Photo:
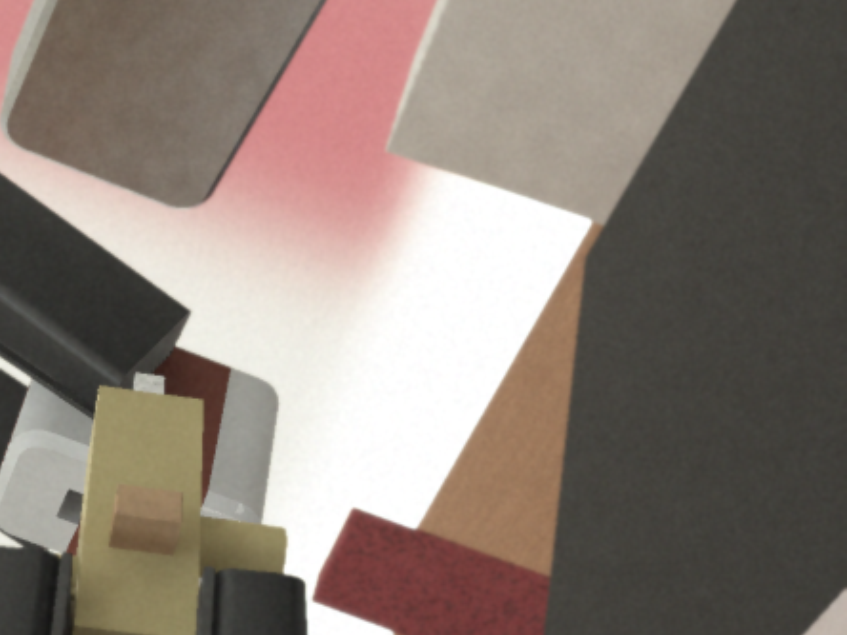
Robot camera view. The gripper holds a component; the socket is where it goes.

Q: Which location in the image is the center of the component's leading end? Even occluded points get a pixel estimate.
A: [146, 392]
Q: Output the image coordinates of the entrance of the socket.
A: [75, 507]
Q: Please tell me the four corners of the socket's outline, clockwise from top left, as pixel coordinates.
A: [68, 488], [94, 498], [81, 526], [55, 516]
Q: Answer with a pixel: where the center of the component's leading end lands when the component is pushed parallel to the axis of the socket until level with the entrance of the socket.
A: [164, 322]
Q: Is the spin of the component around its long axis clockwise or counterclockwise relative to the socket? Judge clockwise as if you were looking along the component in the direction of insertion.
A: counterclockwise
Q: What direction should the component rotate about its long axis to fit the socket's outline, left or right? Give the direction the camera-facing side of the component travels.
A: right
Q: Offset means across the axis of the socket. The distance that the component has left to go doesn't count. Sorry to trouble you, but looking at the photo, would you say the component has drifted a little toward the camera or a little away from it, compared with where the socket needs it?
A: toward
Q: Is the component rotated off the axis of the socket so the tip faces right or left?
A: left
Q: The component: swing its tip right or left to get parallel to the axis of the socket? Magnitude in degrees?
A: right, 7°
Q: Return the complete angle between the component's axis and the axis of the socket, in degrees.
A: 7°
